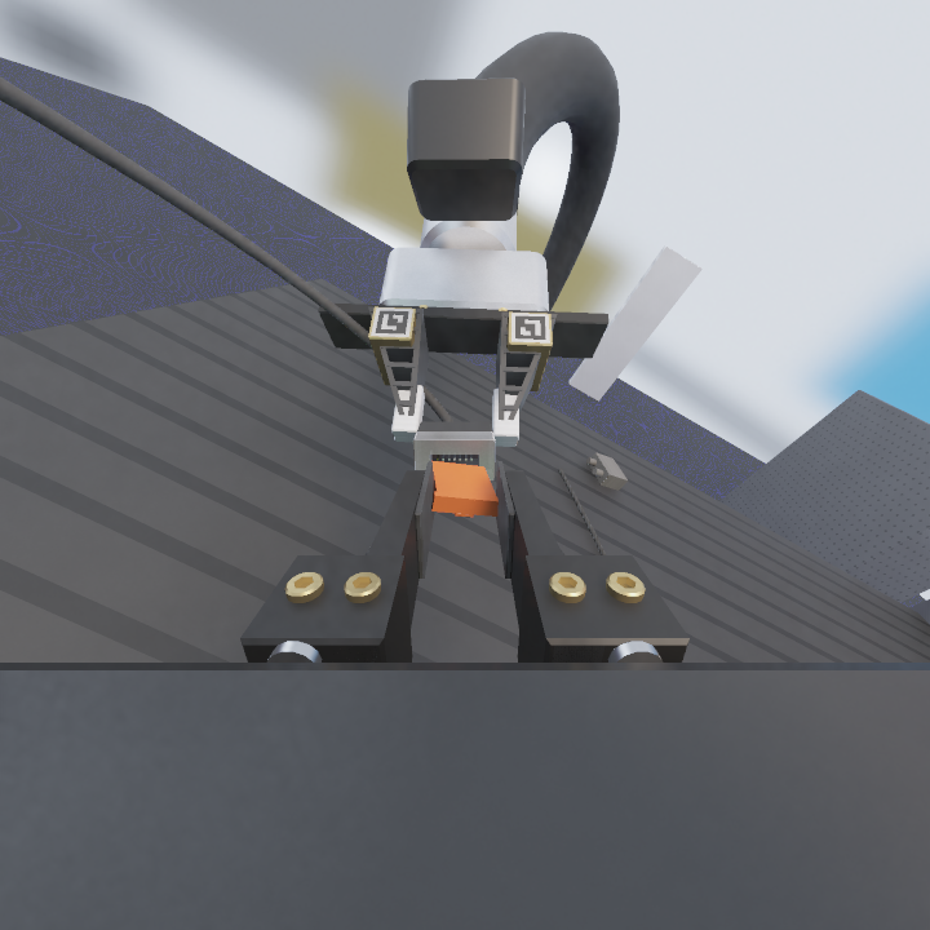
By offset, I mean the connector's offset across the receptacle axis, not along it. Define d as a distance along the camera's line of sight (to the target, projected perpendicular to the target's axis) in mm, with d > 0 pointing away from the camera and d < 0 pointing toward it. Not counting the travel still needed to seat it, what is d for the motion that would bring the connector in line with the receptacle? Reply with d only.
1.9

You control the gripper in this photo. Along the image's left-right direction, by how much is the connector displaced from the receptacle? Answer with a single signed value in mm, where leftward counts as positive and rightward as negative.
-1.0 mm

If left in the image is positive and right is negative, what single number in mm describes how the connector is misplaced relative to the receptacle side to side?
-1.0 mm

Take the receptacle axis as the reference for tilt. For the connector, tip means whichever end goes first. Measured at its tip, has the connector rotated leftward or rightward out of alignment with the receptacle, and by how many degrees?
Leftward, 9°

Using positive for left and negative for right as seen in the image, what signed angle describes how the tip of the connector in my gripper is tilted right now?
9°

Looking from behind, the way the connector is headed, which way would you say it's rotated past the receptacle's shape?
Clockwise.

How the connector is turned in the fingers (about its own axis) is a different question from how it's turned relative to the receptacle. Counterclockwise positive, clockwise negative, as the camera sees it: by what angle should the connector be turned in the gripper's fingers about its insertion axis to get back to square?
12°

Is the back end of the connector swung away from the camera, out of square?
Yes

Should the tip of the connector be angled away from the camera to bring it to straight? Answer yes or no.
yes

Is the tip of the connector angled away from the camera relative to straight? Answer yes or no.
no
